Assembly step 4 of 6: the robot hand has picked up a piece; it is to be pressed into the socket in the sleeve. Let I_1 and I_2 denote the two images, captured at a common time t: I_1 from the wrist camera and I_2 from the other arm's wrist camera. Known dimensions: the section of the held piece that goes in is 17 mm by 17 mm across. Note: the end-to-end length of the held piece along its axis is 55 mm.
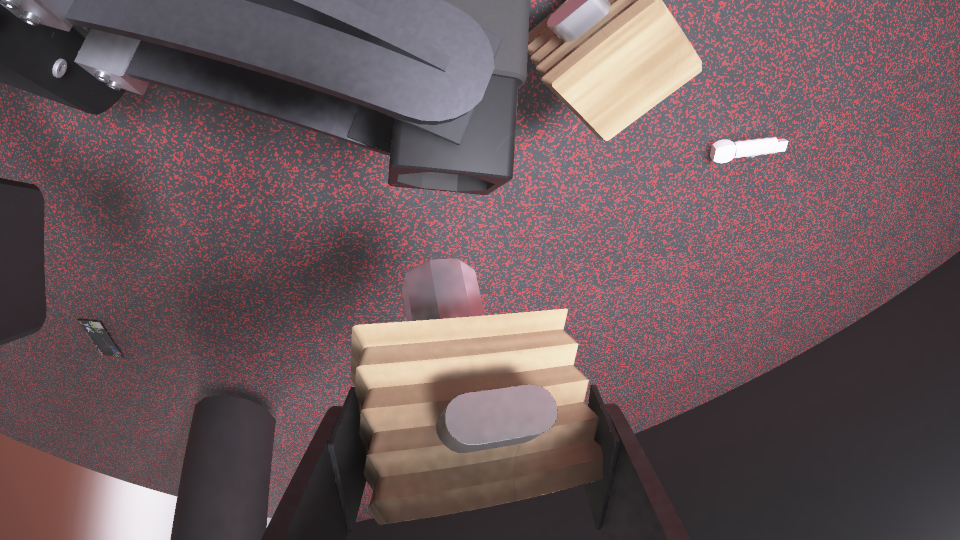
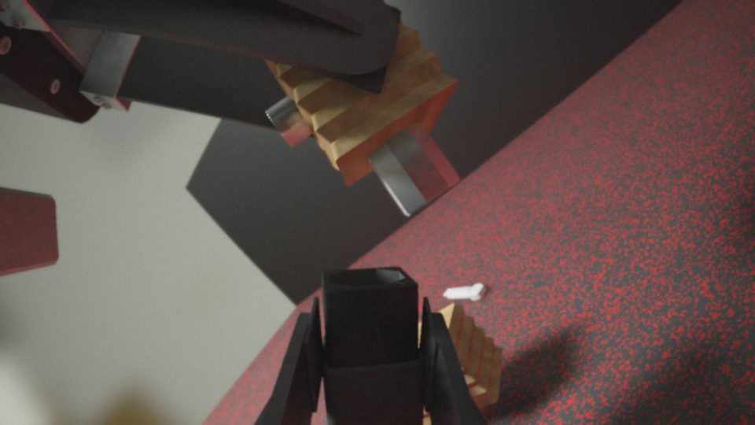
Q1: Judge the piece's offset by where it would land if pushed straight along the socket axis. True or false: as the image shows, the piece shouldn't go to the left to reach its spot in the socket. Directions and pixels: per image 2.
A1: False
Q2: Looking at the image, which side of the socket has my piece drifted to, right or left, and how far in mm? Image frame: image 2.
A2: Right, 19 mm
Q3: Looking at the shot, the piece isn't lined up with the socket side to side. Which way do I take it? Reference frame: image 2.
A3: Left
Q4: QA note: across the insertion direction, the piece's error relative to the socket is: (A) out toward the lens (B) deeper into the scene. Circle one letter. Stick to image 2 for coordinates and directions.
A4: B
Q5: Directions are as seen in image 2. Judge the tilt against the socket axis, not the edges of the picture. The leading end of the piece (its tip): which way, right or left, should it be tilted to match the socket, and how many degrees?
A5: Left, 33°
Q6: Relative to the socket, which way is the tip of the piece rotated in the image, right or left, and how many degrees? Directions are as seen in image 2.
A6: Right, 33 degrees
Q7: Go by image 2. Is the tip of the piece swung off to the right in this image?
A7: Yes.
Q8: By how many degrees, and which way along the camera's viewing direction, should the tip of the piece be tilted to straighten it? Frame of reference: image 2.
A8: 4° away from the camera
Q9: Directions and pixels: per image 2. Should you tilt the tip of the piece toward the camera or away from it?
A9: away
